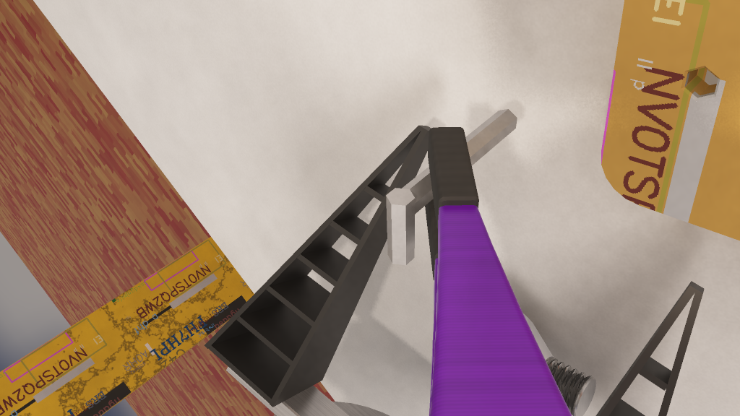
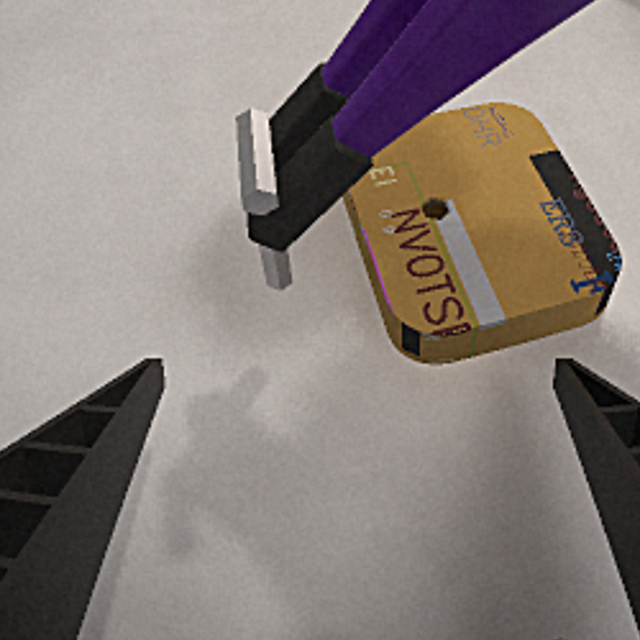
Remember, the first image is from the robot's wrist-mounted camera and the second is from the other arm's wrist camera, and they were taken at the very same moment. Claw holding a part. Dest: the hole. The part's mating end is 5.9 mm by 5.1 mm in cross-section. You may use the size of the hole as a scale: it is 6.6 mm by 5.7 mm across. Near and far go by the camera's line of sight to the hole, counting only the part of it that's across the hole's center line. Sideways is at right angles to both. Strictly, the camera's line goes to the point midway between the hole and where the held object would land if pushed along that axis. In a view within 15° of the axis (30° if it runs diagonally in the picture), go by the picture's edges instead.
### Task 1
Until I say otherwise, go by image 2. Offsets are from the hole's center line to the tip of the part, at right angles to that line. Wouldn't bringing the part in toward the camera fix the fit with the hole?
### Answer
No
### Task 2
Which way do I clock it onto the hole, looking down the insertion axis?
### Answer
Counterclockwise
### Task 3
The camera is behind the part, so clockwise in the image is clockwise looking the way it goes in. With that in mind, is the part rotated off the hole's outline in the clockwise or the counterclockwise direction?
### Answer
It's rotated off in the clockwise direction.
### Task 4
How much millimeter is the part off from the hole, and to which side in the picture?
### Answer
33.7 mm to the left
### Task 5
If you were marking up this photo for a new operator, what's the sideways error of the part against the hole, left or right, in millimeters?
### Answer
Left, 33.7 mm
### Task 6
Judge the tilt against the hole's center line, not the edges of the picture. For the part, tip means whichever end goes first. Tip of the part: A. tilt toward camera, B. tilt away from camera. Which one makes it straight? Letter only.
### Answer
A
